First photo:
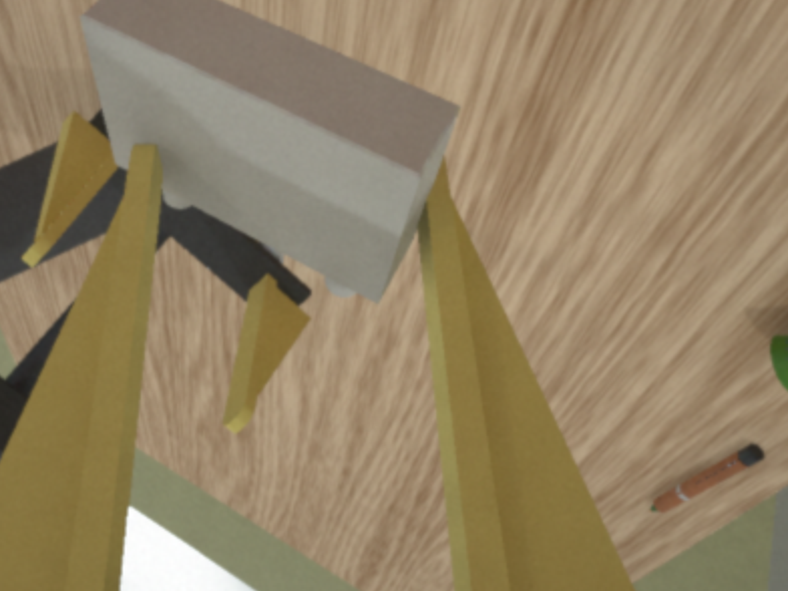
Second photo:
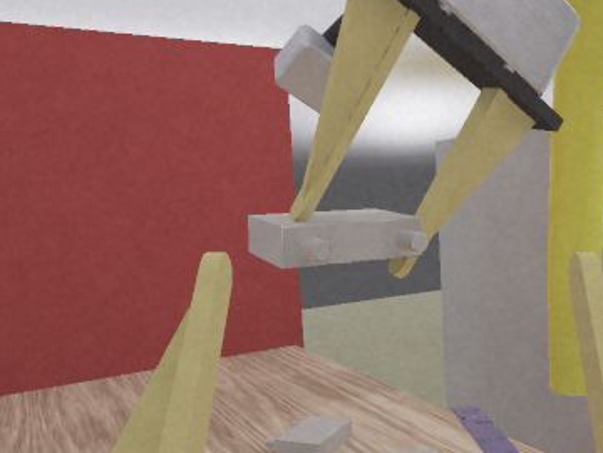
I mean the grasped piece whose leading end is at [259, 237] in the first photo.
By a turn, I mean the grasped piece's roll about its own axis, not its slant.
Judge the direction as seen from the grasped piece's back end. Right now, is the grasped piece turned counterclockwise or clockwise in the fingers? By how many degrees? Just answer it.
30° clockwise
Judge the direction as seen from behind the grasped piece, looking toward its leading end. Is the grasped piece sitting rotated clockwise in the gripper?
Yes
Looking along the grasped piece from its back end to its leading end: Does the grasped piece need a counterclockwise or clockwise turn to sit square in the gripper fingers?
Counterclockwise
